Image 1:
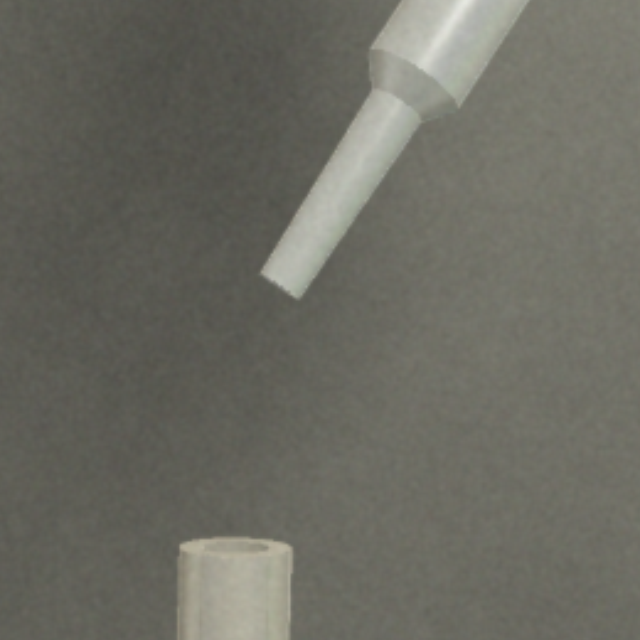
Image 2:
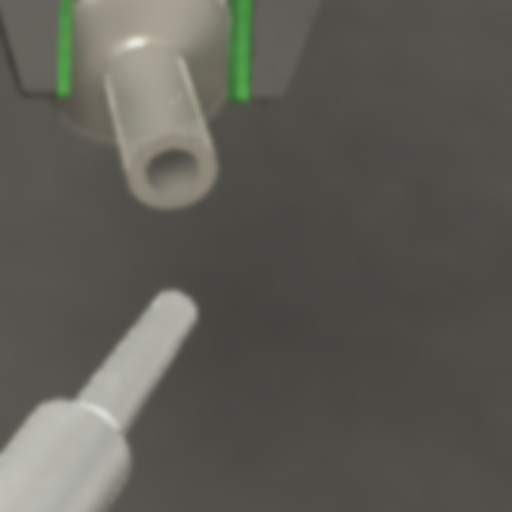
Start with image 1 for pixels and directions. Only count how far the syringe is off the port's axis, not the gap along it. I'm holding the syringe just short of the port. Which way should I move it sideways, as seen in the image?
Left.

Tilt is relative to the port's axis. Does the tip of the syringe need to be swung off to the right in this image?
Yes.

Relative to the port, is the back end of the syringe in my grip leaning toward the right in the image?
Yes

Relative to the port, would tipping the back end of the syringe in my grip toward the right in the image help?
No
